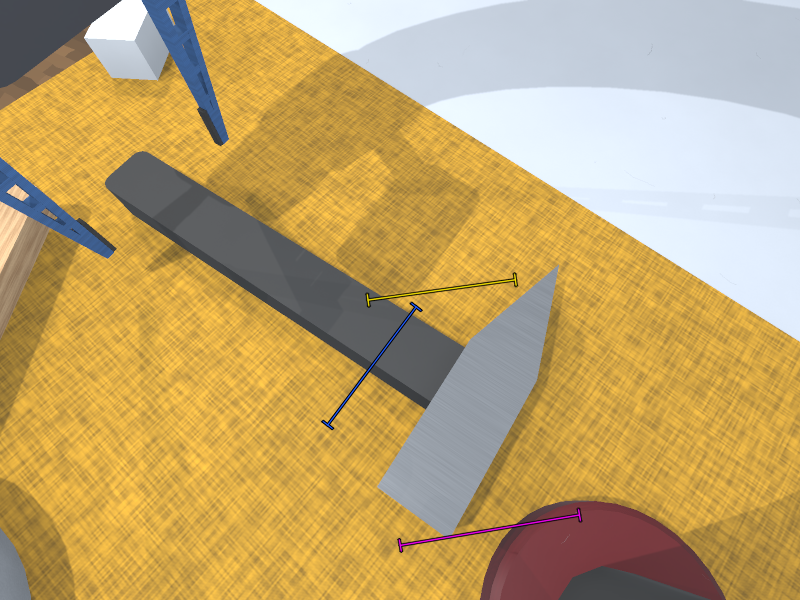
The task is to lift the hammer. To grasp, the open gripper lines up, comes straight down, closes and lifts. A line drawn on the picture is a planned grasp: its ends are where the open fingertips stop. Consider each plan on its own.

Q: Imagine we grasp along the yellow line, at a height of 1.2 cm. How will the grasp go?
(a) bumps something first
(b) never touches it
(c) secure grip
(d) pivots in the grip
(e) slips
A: a

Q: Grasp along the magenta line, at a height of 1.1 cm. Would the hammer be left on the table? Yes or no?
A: Yes
